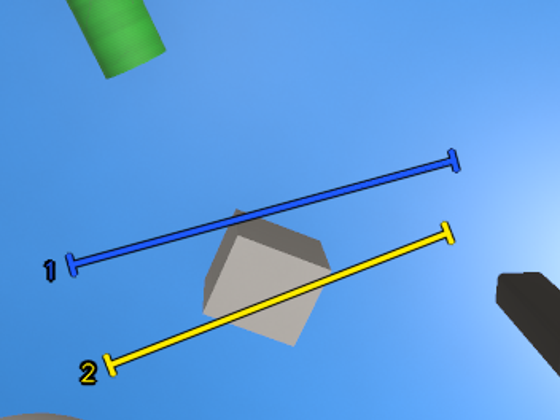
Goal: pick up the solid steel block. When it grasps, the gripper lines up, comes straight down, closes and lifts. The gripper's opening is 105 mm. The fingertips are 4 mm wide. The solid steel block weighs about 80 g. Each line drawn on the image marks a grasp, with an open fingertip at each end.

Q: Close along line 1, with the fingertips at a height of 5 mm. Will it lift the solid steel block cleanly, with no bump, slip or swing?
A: No
